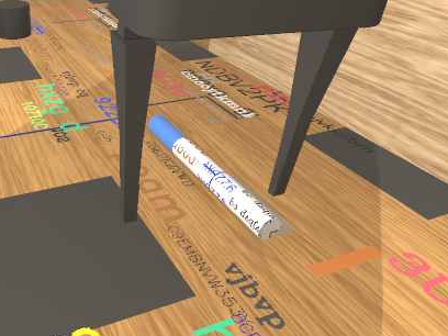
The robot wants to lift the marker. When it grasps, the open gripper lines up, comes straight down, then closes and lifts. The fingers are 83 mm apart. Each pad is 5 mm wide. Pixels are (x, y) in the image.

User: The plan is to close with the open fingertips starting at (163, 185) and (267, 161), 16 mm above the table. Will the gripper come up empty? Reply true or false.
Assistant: true
